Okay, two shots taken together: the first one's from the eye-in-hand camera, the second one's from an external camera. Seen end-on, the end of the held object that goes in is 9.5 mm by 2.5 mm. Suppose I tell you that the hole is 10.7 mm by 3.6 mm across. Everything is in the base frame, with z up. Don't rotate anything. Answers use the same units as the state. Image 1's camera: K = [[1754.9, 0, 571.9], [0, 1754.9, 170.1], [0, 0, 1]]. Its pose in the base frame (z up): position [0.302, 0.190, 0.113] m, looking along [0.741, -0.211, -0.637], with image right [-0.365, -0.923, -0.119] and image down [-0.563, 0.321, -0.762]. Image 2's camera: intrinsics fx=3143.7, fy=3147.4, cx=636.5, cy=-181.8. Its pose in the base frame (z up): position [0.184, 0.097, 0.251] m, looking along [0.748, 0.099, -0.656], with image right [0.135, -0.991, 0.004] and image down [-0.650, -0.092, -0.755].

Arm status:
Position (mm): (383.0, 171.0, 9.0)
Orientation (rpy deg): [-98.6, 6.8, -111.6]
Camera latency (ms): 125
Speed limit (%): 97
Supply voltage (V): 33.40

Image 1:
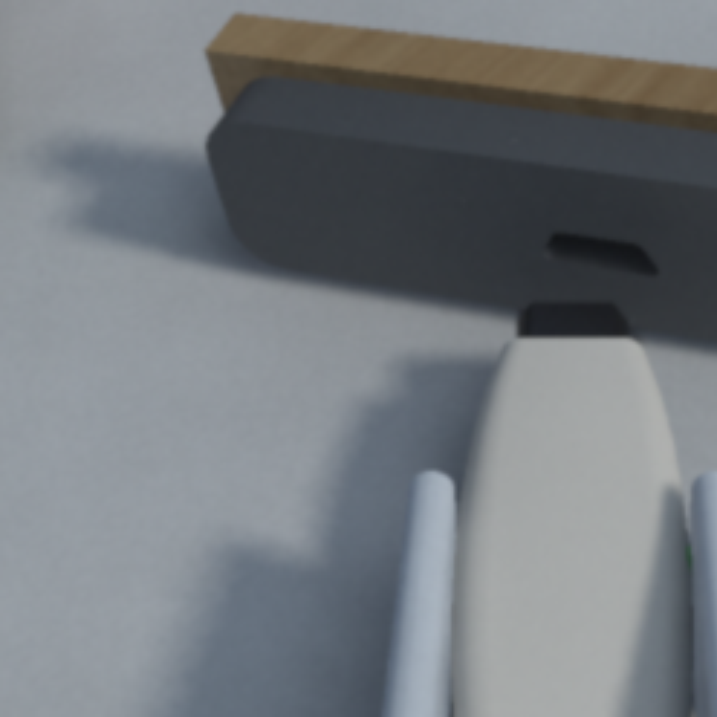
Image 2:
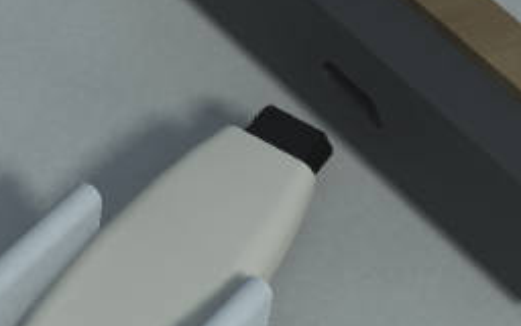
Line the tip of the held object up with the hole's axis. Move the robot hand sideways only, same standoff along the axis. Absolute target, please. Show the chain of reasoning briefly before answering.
Now at (383.0, 171.0, 9.0)
Move by (0.0, 0.0, 0.2)
x: 383.0 + 0.0 = 383.0
y: 171.0 + 0.0 = 171.0
z: 9.0 + 0.2 = 9.2
Answer: (383.0, 171.0, 9.2)

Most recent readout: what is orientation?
[-98.6, 6.8, -111.6]
